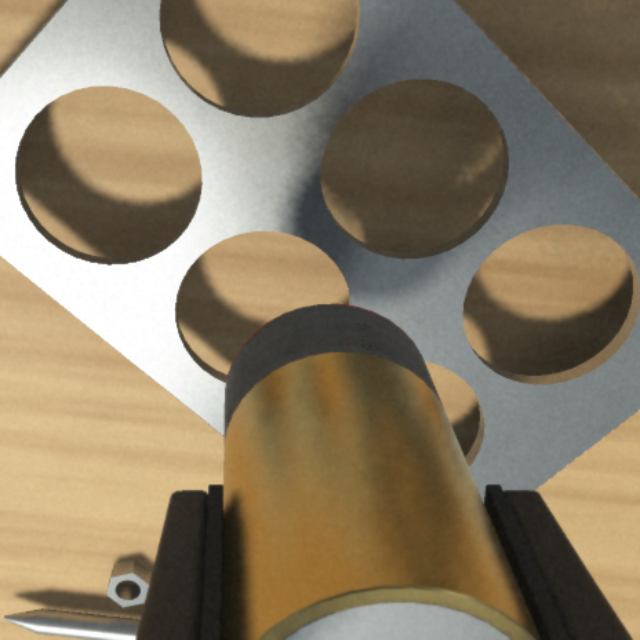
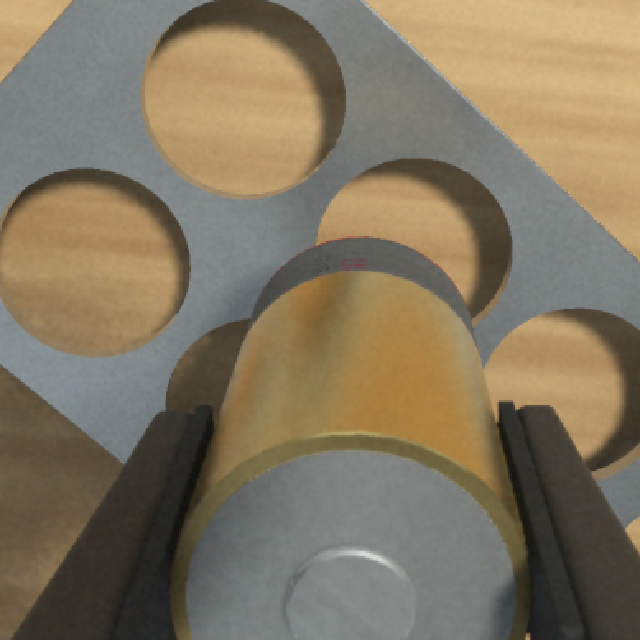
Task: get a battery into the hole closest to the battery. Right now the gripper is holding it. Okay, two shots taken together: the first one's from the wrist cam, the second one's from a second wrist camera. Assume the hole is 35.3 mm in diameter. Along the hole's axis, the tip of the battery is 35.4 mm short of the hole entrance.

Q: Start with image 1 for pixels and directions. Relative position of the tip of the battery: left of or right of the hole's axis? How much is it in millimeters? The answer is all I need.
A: 9.4 mm right

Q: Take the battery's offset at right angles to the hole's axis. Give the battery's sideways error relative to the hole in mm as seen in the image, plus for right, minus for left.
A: +9.4 mm

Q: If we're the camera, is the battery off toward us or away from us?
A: toward us
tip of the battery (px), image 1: (326, 394)
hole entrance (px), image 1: (263, 313)
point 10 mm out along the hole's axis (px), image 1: (264, 336)
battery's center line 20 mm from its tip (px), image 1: (341, 469)
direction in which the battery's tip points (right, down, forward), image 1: [-0.01, -0.36, 0.93]
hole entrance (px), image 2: (414, 254)
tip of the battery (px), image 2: (360, 344)
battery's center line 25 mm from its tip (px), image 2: (358, 421)
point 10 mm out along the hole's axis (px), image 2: (416, 271)
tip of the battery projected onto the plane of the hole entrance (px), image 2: (362, 268)
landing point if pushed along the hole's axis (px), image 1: (309, 301)
